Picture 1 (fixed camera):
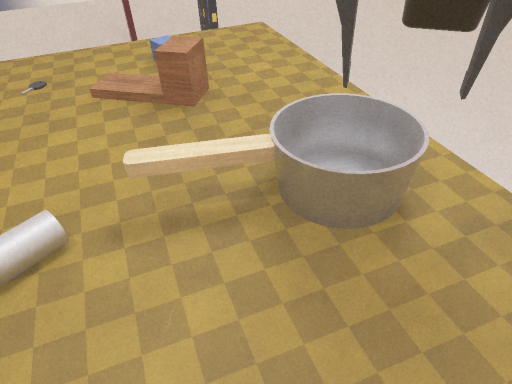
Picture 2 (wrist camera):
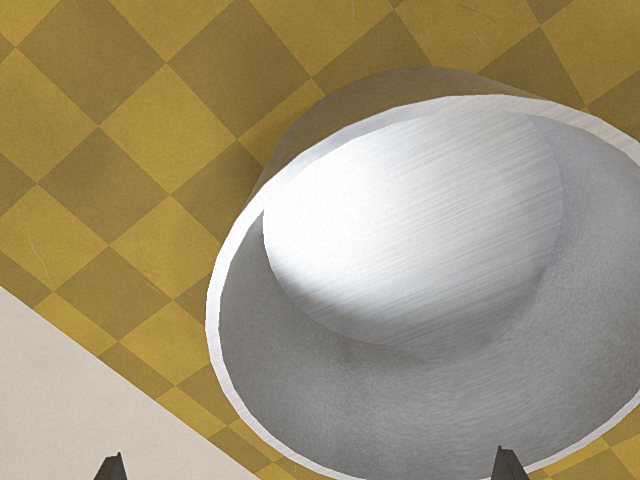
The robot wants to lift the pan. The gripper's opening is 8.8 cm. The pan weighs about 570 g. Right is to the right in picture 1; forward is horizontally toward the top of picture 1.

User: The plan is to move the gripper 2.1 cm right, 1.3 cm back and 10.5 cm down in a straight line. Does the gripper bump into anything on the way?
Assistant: Yes.
